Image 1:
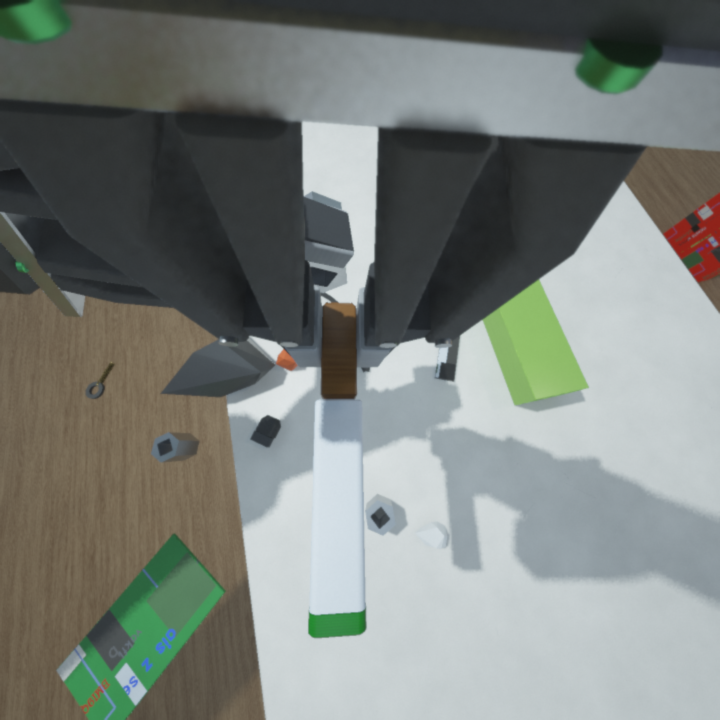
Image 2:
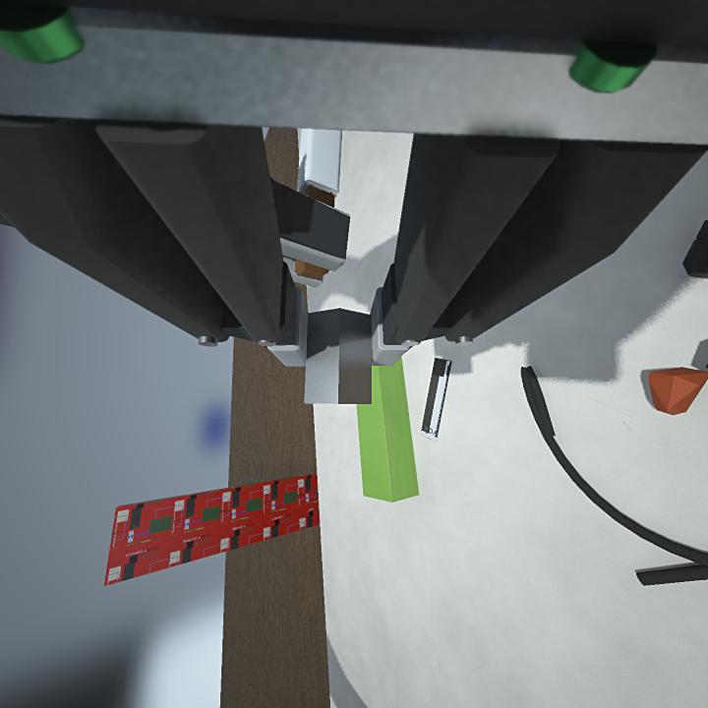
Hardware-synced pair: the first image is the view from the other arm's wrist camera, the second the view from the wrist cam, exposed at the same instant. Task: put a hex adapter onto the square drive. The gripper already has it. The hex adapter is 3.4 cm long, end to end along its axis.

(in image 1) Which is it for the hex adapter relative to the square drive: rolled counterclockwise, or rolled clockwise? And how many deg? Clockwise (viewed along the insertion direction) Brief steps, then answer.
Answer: Across its leading end, its midline runs from (289, 270) to (345, 283)
Matched to the square drive, that would run from (289, 277) to (348, 276)
So it's rolled about 25° counterclockwise
So: 25° counterclockwise
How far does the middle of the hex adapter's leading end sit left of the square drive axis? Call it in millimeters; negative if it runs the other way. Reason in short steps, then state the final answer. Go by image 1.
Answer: Leading end at (319, 277), square drive at (339, 307)
Gap along the axis ≈ 19.8 mm
Pushed straight on, it lands at (318, 317)
Its miss has a component of 21.1 px left
Scale that way ≈ 2.43 px/mm
Offset = 21.1 / 2.43 = 8.7 mm
So: 8.7
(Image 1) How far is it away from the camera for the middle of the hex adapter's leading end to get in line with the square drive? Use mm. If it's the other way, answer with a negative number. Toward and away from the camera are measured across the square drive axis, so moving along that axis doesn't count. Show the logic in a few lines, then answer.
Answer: Image 1: leading end at (319, 277), square drive at (339, 307)
Image 2: leading end at (340, 318), square drive at (312, 274)
Let g be the gap along the axis, d the offset away from image 1's camera, and s the offset to the right in image 1
s ≈ -8.7 mm
In image 1 it looks 13.2 mm out along the axis: 0.9 g - 0.45 d - 0.02 s = 13.2
In image 2 it looks 12.4 mm across the axis (right is positive): 0.96 d - 0.27 s = 12.4
Solving: g = 19.7 mm, d = 10.5 mm
So: -10.5
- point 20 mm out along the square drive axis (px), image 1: (339, 264)
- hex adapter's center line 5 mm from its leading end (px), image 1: (318, 267)
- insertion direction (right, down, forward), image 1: [0.02, 0.96, -0.28]
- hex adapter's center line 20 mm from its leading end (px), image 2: (339, 367)
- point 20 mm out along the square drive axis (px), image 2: (309, 319)
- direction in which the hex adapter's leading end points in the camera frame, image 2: [0.01, -0.98, 0.17]
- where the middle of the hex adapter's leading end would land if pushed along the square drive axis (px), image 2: (342, 272)
